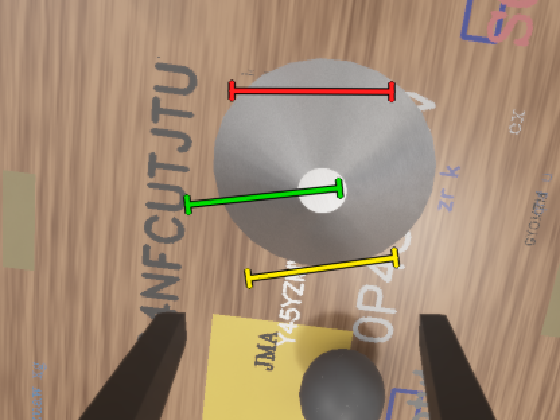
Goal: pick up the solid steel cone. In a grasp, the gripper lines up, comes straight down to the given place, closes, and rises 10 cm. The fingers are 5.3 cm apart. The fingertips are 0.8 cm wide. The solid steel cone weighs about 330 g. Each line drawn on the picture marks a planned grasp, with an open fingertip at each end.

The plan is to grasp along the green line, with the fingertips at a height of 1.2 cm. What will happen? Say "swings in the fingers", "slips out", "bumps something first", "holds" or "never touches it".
bumps something first
